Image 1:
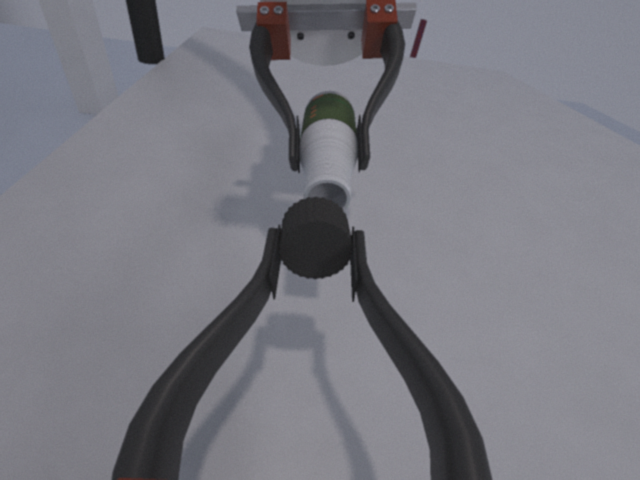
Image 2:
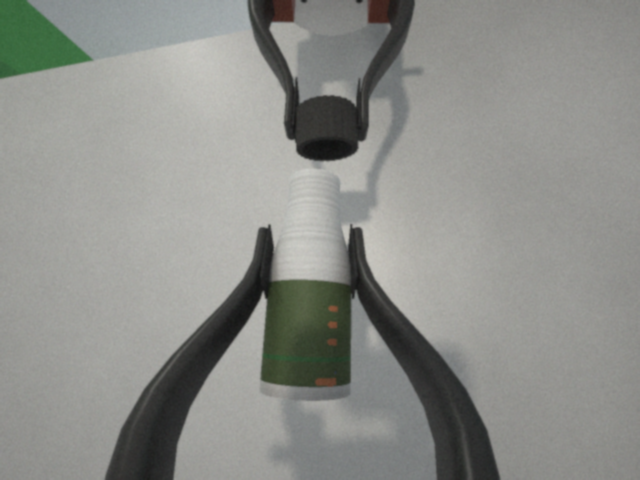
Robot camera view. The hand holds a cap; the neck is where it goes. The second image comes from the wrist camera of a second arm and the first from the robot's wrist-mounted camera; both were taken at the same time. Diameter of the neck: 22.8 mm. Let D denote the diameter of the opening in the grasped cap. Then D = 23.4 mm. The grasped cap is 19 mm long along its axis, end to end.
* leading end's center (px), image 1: [315, 225]
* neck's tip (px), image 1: [327, 198]
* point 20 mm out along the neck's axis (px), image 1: [326, 228]
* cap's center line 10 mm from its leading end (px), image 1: [315, 239]
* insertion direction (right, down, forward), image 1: [0.03, -0.72, 0.69]
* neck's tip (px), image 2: [314, 180]
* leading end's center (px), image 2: [327, 150]
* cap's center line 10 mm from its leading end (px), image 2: [326, 129]
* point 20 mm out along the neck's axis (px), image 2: [316, 141]
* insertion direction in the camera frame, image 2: [-0.04, 0.96, -0.28]
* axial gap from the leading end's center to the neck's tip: 17 mm
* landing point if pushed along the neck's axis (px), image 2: [326, 182]
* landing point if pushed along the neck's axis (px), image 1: [316, 201]
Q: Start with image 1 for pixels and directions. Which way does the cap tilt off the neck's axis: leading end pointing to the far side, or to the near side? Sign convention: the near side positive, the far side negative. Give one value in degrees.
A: -10
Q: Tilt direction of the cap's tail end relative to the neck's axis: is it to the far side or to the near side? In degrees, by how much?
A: 10 deg to the near side
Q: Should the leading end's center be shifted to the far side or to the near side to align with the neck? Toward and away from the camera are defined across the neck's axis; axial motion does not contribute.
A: near side
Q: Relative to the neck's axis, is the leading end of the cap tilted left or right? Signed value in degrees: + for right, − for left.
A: -4
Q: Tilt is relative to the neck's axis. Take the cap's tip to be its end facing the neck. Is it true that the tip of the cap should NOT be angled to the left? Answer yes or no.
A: yes
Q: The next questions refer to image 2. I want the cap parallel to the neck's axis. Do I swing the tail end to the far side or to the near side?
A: far side
